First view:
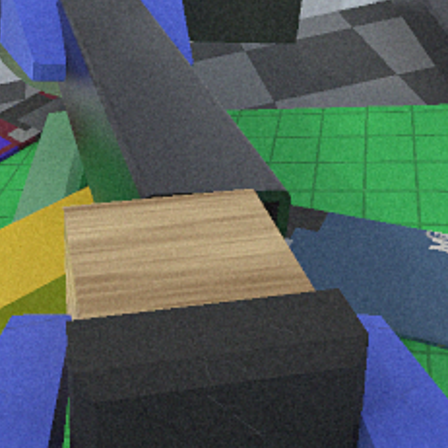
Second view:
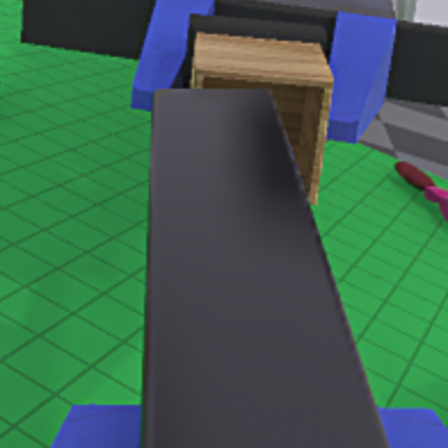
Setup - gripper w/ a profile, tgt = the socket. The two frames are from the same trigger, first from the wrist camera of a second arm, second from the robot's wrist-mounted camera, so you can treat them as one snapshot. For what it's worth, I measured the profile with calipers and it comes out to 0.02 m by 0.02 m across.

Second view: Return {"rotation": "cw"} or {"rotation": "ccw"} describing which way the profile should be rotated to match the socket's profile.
{"rotation": "cw"}
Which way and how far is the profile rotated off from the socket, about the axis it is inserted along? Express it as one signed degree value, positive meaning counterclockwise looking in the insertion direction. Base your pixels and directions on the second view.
+5.1°
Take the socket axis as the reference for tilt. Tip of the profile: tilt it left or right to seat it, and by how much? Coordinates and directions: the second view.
Right by 2.2°
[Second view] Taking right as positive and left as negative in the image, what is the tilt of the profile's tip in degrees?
-2.2°
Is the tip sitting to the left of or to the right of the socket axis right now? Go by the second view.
Left
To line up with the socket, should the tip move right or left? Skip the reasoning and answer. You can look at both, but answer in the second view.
Right
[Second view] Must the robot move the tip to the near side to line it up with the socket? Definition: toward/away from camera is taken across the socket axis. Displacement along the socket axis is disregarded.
No
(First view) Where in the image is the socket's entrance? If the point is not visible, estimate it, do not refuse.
(159, 279)
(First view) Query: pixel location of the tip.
(211, 261)
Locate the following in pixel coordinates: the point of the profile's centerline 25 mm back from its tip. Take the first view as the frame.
(165, 170)
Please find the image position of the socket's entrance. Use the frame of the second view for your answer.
(257, 138)
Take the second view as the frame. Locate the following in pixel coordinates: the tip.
(212, 145)
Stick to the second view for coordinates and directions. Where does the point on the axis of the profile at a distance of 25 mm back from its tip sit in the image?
(221, 214)
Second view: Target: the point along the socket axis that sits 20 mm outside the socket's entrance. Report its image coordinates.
(264, 188)
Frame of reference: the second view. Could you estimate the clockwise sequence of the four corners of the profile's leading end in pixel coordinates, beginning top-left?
(151, 88), (274, 88), (270, 199), (152, 200)
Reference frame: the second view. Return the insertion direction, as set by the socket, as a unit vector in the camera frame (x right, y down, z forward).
[0.01, -0.26, 0.97]
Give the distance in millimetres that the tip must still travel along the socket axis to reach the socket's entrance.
3.4 mm
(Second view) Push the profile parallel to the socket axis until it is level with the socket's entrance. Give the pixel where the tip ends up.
(212, 137)
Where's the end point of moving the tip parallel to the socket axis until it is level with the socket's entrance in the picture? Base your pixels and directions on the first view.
(218, 277)
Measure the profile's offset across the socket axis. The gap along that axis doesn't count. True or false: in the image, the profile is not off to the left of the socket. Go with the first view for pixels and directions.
True
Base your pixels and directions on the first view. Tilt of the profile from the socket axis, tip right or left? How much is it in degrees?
Right, 2.1 deg
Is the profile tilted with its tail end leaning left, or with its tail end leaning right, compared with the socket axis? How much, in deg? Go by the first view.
Left, 2.1 deg
